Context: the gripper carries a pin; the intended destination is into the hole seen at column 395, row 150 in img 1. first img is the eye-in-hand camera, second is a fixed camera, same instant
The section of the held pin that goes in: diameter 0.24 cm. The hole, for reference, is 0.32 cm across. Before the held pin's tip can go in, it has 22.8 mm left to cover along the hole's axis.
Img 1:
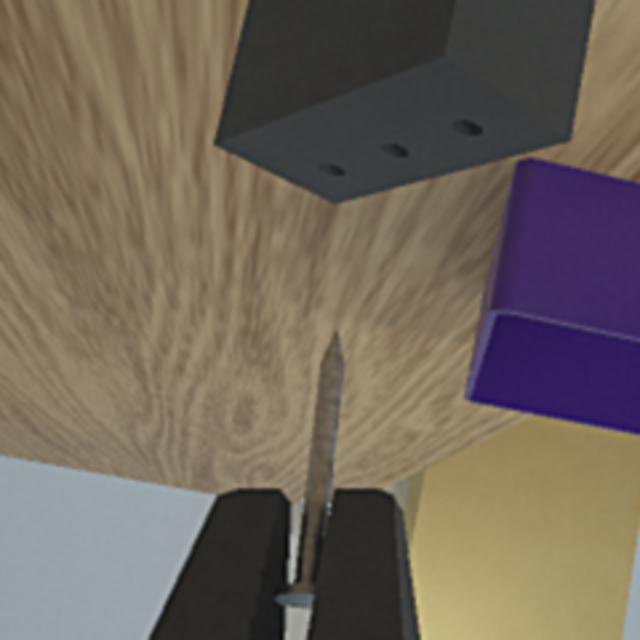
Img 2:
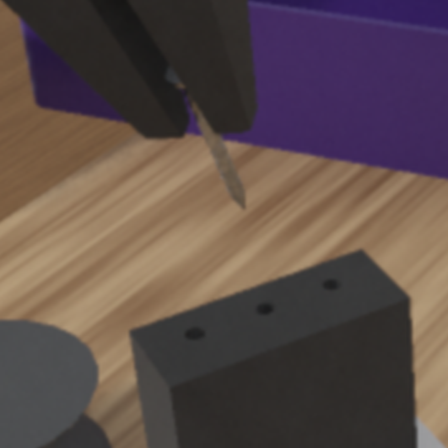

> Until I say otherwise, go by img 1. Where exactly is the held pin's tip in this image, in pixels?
(336, 331)

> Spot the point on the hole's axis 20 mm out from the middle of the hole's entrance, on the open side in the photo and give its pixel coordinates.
(358, 322)

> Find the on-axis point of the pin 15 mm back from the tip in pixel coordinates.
(320, 468)

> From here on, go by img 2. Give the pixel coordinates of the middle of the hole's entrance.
(265, 308)

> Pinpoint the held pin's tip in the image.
(244, 209)

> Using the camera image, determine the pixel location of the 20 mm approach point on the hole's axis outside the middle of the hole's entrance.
(254, 204)

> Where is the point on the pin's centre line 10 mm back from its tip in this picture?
(223, 162)

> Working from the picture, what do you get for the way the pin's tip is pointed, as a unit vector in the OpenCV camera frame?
[0.21, 0.73, 0.66]

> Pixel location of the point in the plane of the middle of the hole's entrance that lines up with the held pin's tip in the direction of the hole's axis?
(257, 329)

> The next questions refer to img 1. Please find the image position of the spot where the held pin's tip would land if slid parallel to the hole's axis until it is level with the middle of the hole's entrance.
(380, 125)

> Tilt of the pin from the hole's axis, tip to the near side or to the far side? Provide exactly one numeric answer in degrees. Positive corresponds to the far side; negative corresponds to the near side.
15.7

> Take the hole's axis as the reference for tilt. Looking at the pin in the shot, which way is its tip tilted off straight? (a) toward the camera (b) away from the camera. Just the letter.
b

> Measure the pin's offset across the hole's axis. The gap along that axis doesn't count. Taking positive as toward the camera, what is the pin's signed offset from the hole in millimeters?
+5.2 mm

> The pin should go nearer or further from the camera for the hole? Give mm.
Further, 5.2 mm.

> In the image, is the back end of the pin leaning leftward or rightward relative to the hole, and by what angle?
Rightward, 4.7°
